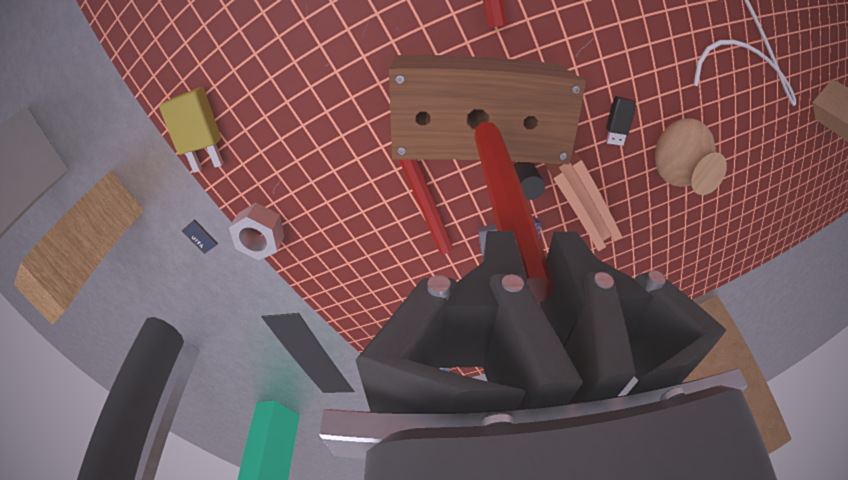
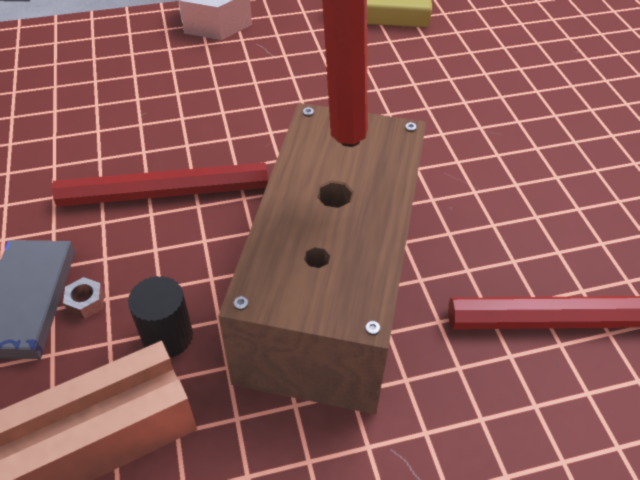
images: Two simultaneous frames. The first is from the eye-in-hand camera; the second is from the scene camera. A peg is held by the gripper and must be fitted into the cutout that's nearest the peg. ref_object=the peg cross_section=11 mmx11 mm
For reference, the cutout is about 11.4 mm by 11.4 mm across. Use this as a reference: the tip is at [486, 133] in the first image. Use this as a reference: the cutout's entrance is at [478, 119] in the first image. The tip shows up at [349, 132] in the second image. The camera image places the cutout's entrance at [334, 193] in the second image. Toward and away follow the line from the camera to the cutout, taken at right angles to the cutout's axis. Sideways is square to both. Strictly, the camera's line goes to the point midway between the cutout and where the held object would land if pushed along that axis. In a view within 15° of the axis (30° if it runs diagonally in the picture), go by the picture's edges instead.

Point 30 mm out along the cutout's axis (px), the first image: [486, 141]
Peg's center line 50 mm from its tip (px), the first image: [507, 199]
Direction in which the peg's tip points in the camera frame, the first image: [0.00, -0.69, 0.73]
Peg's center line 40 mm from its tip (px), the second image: [345, 15]
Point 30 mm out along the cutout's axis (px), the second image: [337, 127]
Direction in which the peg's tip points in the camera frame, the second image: [0.06, 0.65, 0.76]
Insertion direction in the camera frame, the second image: [-0.02, 0.64, 0.77]
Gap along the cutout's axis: 29 mm
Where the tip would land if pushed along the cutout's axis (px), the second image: [345, 195]
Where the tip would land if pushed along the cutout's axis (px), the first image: [478, 113]
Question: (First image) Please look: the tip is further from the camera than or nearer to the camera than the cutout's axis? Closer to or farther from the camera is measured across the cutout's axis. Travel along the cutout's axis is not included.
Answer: Nearer
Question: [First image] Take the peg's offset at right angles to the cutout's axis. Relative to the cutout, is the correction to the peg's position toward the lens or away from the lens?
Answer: Away from the lens
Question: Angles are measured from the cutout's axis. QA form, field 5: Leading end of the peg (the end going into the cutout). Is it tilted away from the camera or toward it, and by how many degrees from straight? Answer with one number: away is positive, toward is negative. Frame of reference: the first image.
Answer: -4°
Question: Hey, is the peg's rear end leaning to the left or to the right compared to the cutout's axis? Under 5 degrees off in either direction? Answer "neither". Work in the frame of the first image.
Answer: neither
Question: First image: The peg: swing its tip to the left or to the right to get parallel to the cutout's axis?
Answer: Left
